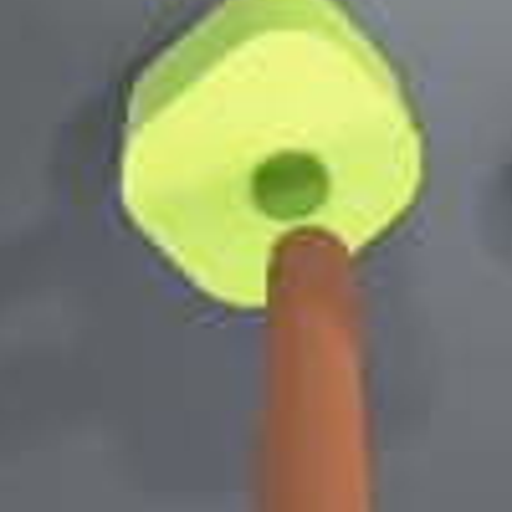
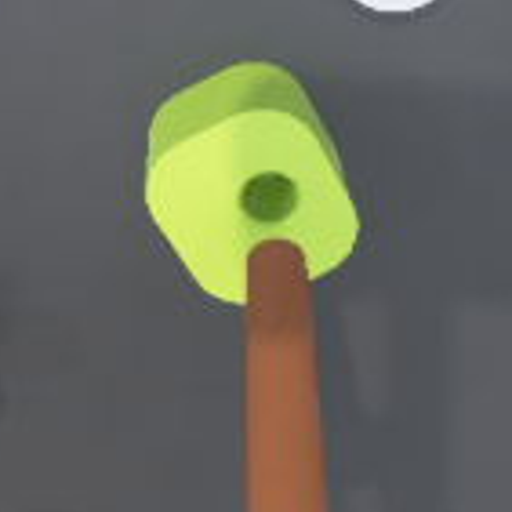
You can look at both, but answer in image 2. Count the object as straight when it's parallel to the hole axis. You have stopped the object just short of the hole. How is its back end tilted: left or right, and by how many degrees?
Left, 3°

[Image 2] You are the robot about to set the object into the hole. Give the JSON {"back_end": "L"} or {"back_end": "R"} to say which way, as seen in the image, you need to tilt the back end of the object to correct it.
{"back_end": "R"}

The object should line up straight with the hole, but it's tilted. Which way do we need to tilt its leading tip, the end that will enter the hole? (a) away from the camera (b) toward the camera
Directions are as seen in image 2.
a

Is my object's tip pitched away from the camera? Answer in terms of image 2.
No.
